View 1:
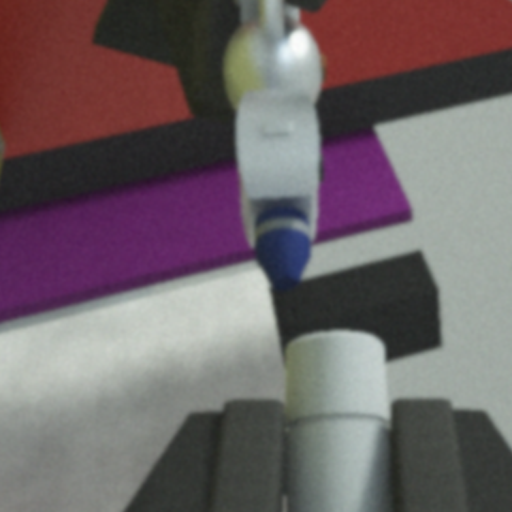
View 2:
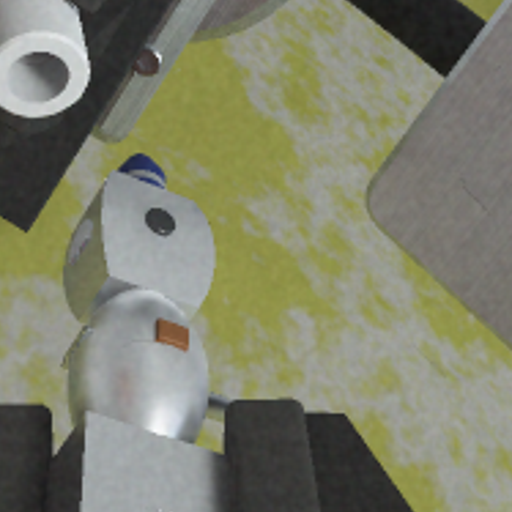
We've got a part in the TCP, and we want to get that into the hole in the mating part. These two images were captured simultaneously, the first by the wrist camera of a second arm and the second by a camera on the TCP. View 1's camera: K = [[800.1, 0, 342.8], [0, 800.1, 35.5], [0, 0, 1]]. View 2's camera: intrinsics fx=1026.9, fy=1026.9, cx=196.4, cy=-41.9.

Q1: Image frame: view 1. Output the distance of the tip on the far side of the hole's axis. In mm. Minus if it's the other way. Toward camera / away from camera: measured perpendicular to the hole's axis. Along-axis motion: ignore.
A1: -14.0
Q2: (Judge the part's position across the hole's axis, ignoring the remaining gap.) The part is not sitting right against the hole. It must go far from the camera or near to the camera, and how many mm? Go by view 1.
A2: Far from the camera, by 14.0 mm.
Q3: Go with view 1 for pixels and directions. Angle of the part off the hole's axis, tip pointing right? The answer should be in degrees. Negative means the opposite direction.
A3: 3
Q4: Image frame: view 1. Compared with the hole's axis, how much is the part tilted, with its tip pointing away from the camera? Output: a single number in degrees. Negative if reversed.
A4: -9
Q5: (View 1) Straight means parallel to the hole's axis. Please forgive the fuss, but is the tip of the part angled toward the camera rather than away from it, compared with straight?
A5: Yes
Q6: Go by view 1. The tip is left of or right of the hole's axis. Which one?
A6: left
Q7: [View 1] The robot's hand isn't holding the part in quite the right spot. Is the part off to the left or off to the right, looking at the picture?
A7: It's off to the left.
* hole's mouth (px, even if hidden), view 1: (334,345)
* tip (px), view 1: (284,283)
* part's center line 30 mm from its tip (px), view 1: (272,57)
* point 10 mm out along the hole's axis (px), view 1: (331,255)
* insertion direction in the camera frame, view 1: [0.04, 0.80, -0.60]
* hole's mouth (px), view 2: (38,77)
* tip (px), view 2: (139,163)
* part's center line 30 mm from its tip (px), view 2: (138,405)
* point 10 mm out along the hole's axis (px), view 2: (46,140)
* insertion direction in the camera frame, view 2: [-0.21, -0.48, 0.85]
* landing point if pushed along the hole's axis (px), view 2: (136,152)
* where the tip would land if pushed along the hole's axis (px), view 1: (284,303)
